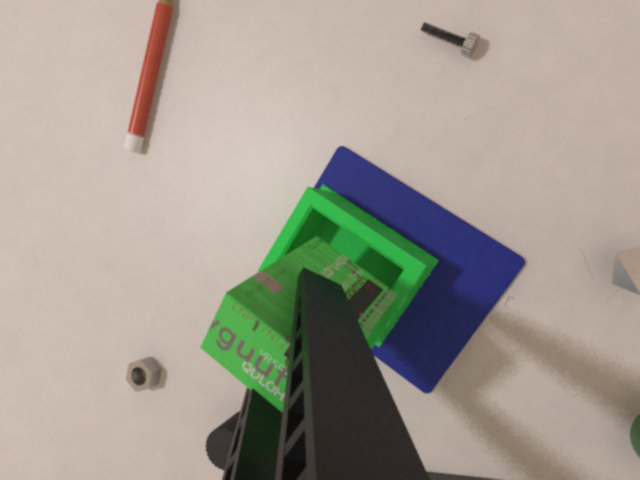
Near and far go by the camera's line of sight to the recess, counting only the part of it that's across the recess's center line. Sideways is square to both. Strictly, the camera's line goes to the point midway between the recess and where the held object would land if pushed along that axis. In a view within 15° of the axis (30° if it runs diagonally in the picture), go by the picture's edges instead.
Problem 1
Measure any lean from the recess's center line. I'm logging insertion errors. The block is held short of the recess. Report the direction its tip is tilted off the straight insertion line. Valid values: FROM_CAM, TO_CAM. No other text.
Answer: TO_CAM

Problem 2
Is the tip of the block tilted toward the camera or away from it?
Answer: toward

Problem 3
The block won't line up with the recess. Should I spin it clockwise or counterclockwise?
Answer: Spin it 2° counterclockwise.

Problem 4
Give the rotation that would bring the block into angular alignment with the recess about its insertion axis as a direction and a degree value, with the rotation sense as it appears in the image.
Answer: anticlockwise 2 deg

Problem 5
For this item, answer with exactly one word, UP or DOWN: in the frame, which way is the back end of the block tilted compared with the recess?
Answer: DOWN

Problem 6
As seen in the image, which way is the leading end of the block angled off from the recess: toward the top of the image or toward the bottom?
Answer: top

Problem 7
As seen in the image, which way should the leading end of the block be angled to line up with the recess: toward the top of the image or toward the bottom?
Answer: bottom

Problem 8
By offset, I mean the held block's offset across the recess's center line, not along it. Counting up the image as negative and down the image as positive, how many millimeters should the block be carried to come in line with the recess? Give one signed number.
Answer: -7.8 mm

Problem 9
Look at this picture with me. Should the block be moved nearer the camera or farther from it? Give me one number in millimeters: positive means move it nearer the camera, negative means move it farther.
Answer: -1.5 mm
